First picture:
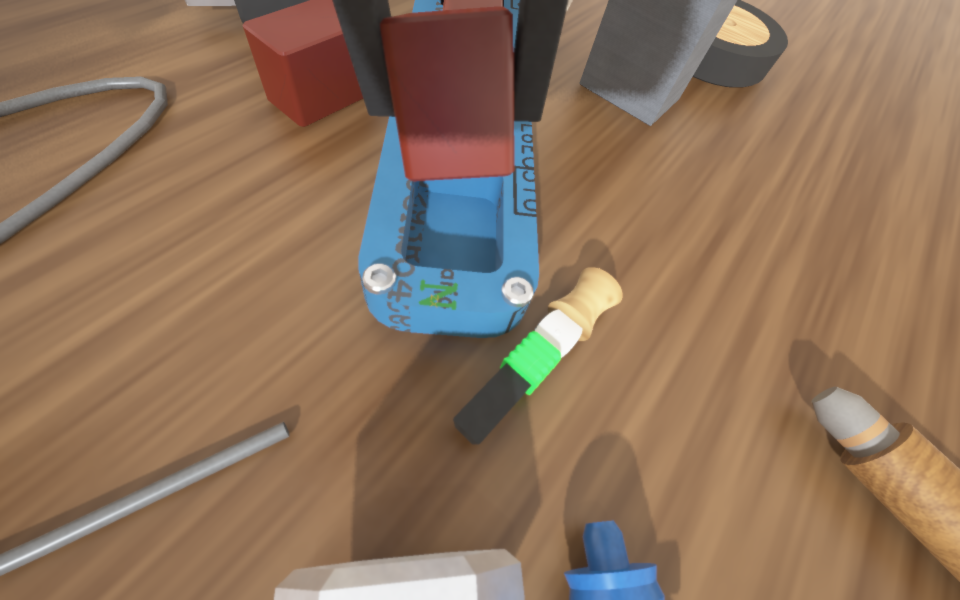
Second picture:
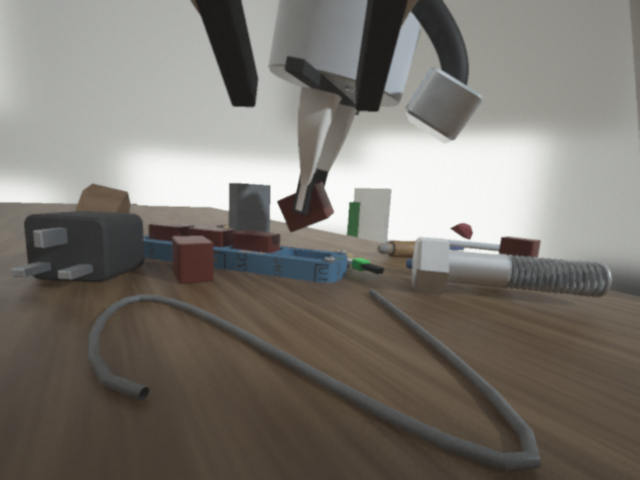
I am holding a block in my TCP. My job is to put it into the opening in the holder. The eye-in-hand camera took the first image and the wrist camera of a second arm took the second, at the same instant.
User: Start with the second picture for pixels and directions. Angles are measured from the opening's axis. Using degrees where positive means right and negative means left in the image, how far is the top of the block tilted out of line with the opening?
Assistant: -26°
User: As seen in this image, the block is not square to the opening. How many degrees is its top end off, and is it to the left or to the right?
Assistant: 26 degrees, to the left
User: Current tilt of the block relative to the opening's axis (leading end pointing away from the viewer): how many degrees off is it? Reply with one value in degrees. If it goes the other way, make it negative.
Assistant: 3
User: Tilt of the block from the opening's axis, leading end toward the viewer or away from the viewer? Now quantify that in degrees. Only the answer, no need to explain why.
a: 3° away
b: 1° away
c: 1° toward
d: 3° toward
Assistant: a
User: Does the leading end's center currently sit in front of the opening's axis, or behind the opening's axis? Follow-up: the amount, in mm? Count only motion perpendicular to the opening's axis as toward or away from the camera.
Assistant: In front, 2 mm
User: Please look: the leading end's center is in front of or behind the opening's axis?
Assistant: In front
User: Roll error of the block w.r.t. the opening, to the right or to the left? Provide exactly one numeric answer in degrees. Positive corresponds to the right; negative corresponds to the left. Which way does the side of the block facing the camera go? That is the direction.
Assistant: 0
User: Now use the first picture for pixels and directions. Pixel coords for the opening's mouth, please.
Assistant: (456, 212)
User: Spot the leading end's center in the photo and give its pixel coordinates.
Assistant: (463, 153)
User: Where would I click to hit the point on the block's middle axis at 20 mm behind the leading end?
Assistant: (453, 33)
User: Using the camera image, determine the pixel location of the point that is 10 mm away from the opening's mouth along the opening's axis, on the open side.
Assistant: (459, 182)
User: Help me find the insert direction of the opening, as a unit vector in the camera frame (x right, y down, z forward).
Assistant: [-0.13, 0.50, 0.86]
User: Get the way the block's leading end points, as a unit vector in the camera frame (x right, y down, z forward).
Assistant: [0.06, 0.81, 0.58]
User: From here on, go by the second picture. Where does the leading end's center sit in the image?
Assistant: (313, 222)
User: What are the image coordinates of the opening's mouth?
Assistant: (305, 253)
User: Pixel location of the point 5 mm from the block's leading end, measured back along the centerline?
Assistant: (310, 215)
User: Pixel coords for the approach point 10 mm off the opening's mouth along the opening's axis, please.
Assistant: (306, 239)
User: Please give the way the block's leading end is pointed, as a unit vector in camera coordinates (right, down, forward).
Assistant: [0.39, 0.90, 0.21]
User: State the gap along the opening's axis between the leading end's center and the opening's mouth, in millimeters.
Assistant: 22 mm
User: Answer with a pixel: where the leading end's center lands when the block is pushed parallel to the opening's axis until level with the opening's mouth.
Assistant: (311, 254)
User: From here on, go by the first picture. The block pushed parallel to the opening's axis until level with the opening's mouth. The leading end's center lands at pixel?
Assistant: (454, 226)
